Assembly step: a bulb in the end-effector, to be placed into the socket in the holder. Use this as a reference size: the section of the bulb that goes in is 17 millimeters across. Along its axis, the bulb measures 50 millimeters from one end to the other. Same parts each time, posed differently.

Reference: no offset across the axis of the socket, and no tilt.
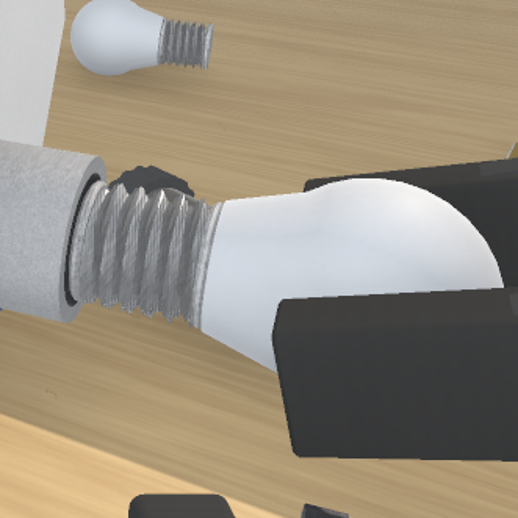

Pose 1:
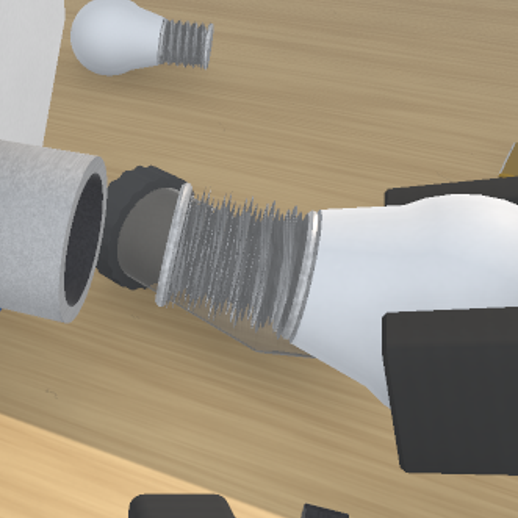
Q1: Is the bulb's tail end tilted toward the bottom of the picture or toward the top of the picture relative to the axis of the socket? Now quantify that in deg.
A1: down, 2°
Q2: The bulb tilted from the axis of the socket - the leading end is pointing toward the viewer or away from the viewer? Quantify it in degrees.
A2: toward, 6°
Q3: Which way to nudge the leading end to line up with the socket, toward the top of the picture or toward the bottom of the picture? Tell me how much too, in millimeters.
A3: down, 1.7 mm
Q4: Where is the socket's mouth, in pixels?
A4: [84, 239]

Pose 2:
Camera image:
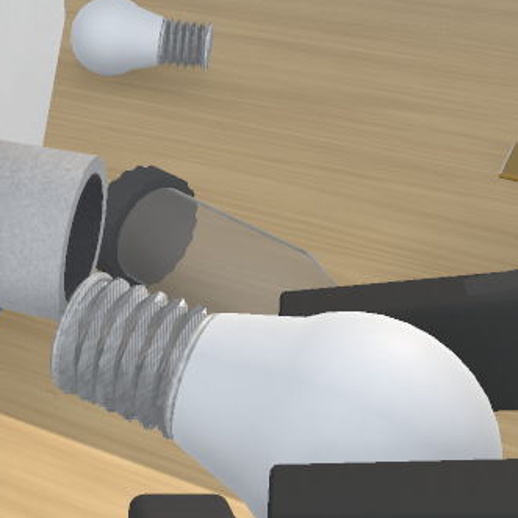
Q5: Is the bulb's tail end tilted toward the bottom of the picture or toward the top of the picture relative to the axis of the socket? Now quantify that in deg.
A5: down, 8°
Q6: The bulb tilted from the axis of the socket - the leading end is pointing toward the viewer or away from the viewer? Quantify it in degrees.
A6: away, 11°
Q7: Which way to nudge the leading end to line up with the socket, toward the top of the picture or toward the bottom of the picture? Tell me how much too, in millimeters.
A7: up, 11.7 mm
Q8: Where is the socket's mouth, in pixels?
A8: [84, 239]

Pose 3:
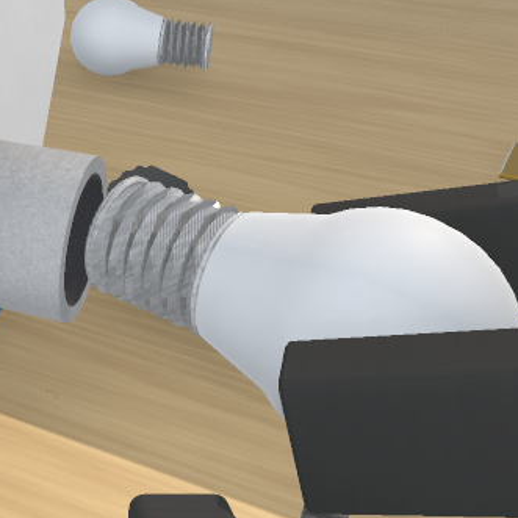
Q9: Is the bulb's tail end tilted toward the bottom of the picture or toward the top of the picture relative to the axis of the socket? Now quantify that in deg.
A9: down, 9°
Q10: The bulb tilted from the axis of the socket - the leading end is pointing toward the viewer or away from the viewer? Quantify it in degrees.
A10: away, 18°
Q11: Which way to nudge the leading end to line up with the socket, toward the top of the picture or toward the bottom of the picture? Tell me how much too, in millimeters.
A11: down, 1.8 mm
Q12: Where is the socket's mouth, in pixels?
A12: [84, 239]

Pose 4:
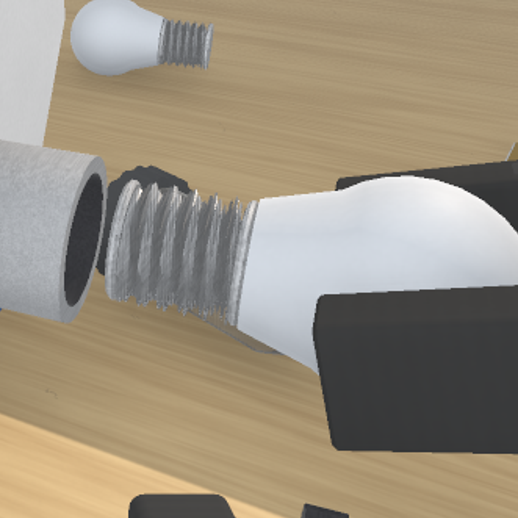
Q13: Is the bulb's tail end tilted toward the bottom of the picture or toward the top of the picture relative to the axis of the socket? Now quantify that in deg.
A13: 0°
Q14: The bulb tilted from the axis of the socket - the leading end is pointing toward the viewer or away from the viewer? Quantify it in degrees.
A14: toward, 1°
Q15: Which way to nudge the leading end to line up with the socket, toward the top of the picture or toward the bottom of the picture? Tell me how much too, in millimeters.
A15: down, 1.1 mm
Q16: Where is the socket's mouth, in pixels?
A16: [84, 239]

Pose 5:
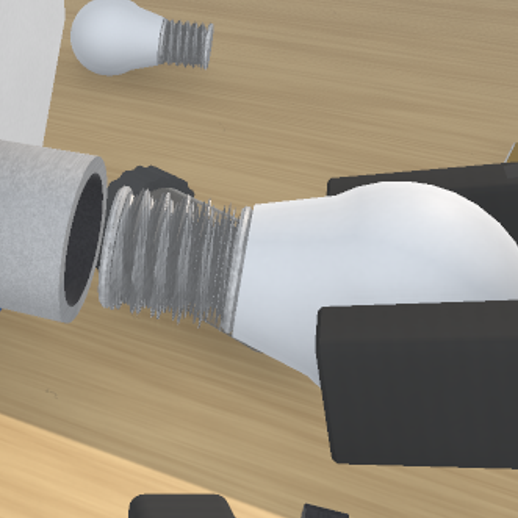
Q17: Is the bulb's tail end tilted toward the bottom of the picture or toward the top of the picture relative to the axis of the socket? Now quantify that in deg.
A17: up, 1°
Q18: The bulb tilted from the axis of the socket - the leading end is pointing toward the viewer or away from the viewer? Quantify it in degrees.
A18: toward, 3°
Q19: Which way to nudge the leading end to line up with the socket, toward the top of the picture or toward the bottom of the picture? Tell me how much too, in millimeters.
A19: up, 0.1 mm
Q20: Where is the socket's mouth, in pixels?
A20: [84, 239]

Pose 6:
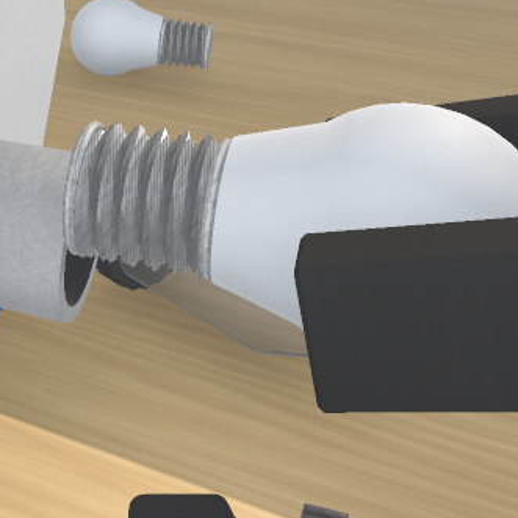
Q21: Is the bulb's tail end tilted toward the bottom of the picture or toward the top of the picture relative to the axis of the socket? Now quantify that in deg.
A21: up, 1°
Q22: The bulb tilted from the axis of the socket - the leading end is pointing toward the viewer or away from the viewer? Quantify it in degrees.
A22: away, 1°
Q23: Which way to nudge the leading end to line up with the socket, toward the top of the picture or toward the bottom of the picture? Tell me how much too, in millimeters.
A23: down, 6.4 mm
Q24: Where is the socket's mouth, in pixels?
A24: [84, 239]

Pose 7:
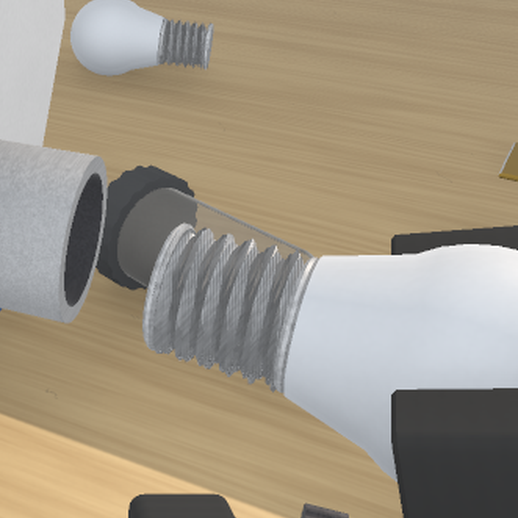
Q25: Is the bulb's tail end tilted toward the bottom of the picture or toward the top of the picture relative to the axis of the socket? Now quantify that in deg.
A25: down, 4°
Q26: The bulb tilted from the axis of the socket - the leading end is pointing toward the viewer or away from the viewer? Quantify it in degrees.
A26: away, 7°
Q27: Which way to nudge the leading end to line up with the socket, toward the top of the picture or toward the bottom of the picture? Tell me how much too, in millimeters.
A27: up, 3.6 mm
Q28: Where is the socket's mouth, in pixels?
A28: [84, 239]
